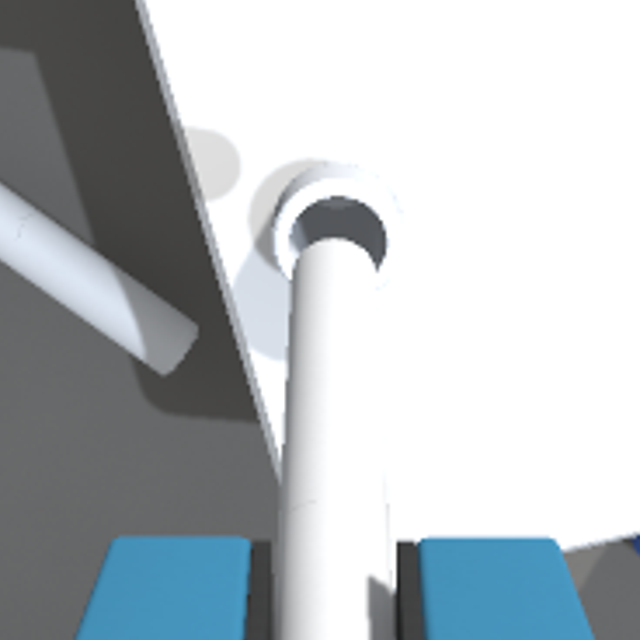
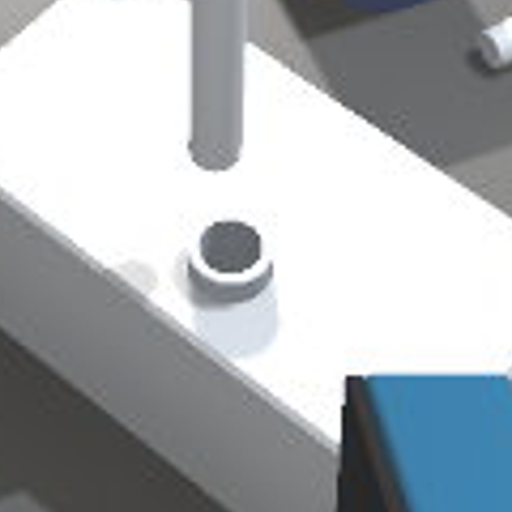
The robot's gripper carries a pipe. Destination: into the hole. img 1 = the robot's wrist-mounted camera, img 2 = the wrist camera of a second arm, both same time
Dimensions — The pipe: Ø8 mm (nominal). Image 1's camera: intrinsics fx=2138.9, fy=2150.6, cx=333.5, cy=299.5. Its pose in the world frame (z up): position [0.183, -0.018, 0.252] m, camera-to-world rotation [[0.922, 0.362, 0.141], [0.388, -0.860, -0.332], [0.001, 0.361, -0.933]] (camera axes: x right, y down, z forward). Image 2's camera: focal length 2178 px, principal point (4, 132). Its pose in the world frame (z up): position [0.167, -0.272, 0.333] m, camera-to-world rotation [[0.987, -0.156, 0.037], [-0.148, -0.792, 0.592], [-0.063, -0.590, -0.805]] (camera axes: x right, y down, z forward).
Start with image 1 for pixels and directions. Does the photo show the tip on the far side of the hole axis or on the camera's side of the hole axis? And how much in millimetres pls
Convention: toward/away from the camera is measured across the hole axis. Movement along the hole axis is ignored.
4 mm to the camera's side
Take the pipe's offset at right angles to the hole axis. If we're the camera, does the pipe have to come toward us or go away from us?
away from us
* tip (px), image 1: (334, 279)
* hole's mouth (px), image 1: (338, 243)
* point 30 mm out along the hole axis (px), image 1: (338, 354)
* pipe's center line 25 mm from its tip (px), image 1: (334, 385)
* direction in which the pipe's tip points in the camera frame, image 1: [0.00, -0.36, 0.93]
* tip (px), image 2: (215, 150)
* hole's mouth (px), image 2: (230, 246)
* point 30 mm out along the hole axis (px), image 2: (234, 135)
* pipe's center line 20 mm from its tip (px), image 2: (217, 69)
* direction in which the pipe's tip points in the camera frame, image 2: [0.06, 0.59, 0.81]
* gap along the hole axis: 22 mm
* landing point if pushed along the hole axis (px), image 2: (213, 229)
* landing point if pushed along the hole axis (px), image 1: (333, 204)
